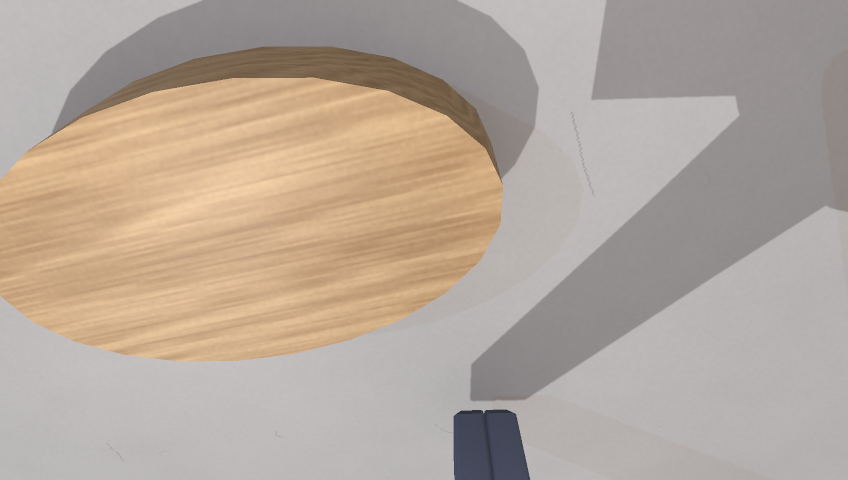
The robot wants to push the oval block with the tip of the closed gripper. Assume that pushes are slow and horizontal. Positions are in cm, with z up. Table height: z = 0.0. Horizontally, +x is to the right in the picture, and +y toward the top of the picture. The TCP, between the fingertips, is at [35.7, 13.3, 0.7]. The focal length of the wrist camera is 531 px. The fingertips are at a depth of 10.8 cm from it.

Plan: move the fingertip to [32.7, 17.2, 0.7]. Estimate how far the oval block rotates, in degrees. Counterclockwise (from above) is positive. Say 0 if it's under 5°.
0
